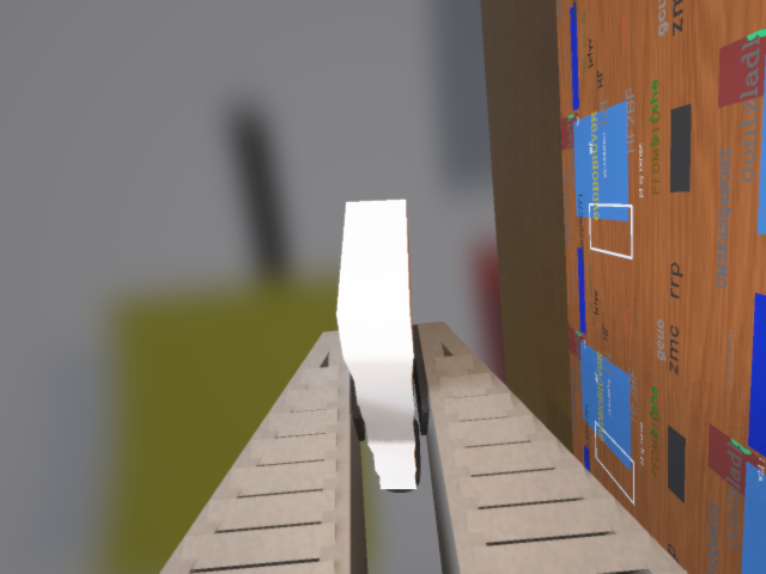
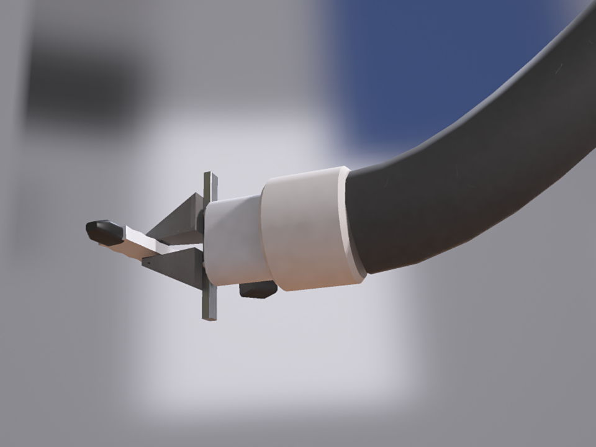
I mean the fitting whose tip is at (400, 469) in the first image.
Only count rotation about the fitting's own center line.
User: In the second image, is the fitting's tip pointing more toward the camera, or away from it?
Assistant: Toward

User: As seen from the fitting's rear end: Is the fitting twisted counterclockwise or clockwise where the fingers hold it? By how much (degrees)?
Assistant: 4.7° clockwise

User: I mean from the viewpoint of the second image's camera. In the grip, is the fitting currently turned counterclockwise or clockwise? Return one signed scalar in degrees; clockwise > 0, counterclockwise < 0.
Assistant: -4.7
